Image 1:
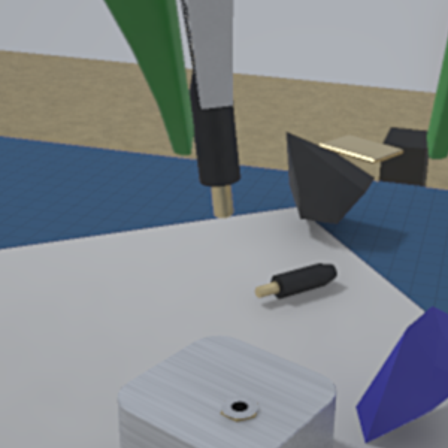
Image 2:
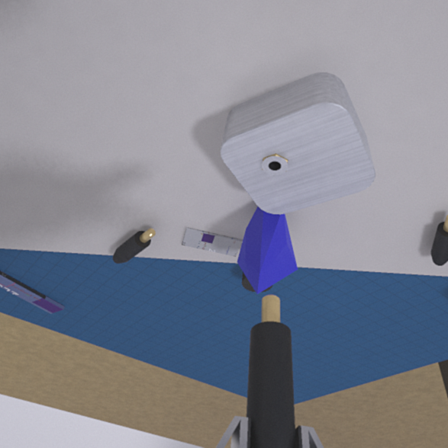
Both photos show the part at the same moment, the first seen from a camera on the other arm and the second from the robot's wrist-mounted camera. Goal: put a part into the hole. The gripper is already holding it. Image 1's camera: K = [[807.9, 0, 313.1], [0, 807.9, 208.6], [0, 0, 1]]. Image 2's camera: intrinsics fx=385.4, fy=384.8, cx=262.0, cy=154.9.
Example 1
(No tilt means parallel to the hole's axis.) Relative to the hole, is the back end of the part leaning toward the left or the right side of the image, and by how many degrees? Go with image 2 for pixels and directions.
Toward the right side, 2 degrees
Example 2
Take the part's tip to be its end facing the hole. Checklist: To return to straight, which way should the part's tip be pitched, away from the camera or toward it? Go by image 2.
The tip should be pitched 6° toward the camera.
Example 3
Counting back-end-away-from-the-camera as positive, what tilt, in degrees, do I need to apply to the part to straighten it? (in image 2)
6 degrees
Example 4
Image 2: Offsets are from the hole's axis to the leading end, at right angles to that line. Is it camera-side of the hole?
Yes.
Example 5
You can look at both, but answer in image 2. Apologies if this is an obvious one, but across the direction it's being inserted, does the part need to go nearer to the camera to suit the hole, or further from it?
further
